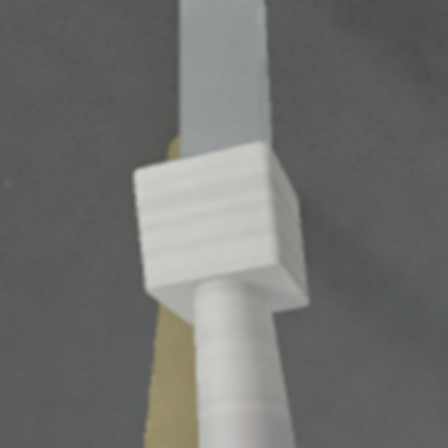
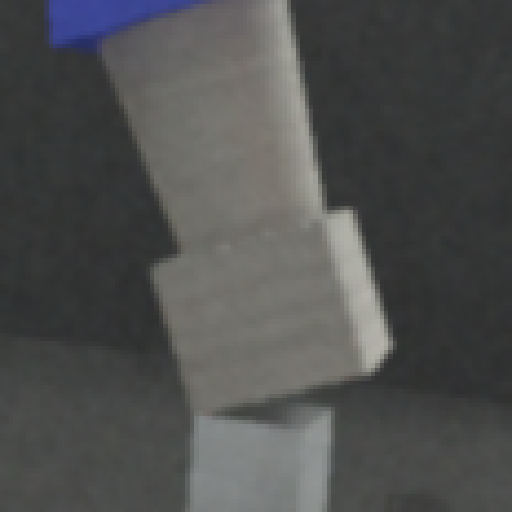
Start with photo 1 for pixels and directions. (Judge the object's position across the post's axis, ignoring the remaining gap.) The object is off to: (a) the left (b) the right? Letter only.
a

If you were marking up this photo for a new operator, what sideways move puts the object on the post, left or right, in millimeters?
Right, 1.6 mm

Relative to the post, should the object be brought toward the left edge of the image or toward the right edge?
It should be brought toward the right edge.

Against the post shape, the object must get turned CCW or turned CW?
CW

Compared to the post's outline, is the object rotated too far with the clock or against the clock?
against

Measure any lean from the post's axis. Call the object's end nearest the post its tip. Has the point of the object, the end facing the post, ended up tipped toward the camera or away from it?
Toward the camera

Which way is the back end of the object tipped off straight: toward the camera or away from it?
The back end is tipped away from the camera.

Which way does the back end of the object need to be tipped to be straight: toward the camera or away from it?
The back end needs to be tipped toward the camera.

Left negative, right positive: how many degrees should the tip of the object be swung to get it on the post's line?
5°

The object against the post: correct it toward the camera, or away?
away

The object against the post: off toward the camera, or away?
toward the camera
